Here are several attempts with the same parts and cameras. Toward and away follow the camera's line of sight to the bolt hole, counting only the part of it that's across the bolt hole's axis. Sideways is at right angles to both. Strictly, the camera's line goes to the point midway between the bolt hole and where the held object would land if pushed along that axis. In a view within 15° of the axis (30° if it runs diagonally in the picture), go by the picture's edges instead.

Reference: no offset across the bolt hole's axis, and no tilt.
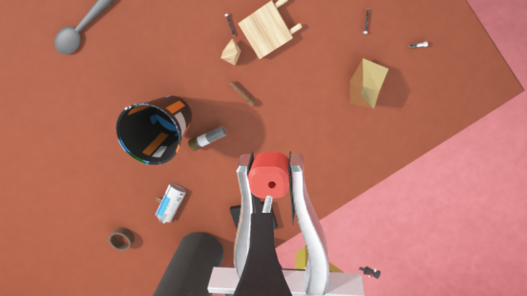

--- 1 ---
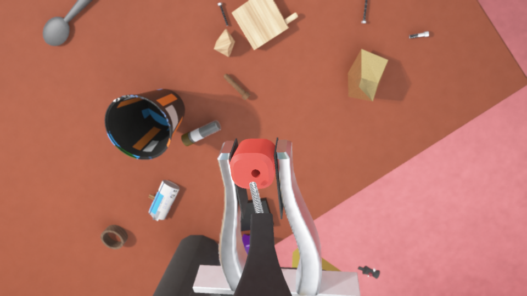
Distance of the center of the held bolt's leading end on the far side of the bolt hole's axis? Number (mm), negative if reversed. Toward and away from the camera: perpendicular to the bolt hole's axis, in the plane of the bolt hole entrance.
4
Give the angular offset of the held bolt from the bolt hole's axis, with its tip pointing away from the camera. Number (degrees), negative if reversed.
-14
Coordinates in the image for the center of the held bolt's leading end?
(252, 183)
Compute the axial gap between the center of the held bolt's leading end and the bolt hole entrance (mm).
3 mm

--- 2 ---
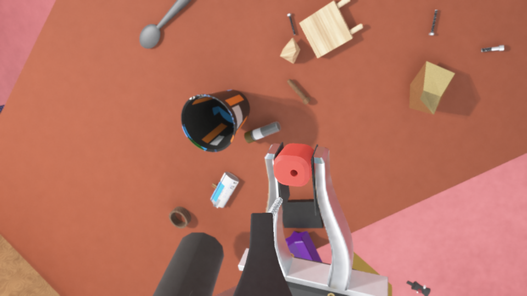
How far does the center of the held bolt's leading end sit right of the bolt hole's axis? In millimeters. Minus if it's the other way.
1
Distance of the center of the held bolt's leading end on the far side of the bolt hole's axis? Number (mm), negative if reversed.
-1
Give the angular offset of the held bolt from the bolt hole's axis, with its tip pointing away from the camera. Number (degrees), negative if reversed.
0
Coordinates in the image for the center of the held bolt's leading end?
(279, 199)
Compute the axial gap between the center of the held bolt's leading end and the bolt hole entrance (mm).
25 mm

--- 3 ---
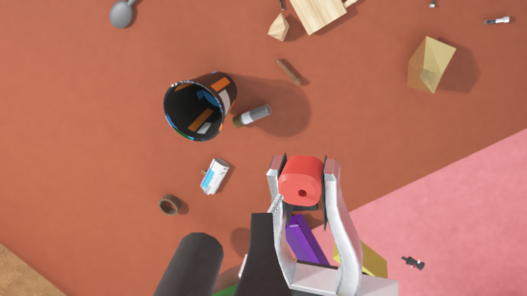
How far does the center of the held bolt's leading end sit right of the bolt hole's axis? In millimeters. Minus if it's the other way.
-8
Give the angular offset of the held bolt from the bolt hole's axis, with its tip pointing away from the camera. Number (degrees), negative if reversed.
1
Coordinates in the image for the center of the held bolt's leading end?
(280, 196)
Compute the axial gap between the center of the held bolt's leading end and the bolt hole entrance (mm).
6 mm

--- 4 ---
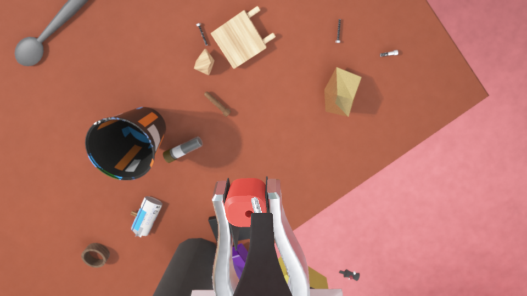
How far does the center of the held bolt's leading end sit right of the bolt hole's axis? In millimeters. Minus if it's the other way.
1
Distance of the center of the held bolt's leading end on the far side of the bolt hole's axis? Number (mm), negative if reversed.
-10
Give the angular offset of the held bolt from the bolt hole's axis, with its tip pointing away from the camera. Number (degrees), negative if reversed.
4
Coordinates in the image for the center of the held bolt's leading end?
(254, 200)
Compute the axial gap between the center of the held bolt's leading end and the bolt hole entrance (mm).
3 mm

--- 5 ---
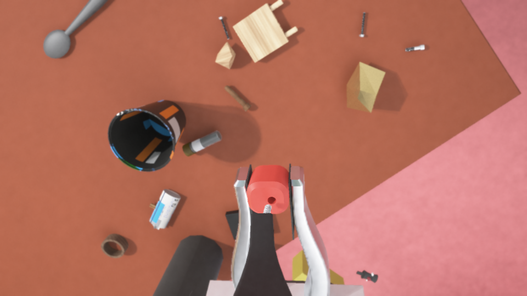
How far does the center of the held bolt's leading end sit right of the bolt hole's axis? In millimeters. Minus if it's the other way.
-1
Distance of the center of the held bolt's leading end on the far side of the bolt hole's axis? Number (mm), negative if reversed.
2
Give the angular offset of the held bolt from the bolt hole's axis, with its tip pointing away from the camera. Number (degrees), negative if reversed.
11
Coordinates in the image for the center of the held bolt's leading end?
(268, 207)
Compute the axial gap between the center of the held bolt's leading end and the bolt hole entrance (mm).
3 mm

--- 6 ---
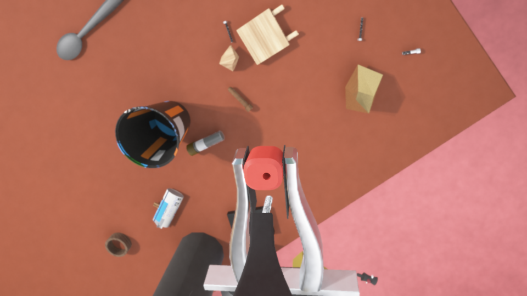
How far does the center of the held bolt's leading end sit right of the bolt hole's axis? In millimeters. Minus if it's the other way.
3
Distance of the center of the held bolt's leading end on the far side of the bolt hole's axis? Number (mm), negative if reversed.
1
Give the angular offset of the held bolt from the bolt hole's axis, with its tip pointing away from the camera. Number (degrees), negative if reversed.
-2
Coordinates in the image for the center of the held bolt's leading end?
(269, 198)
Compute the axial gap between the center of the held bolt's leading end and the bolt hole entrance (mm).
16 mm

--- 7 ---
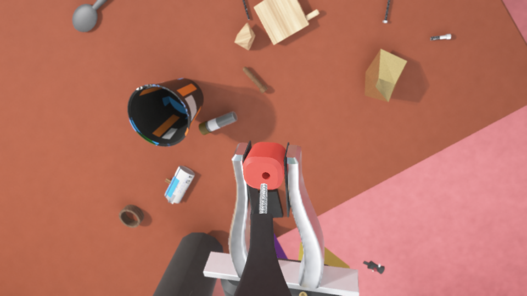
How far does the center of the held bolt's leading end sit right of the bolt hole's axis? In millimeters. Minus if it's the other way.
1
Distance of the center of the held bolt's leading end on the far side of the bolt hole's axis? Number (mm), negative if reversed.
-2
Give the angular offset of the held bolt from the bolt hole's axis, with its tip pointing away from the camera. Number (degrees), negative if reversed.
-11
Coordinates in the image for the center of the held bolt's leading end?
(263, 185)
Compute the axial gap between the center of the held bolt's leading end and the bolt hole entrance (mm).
11 mm
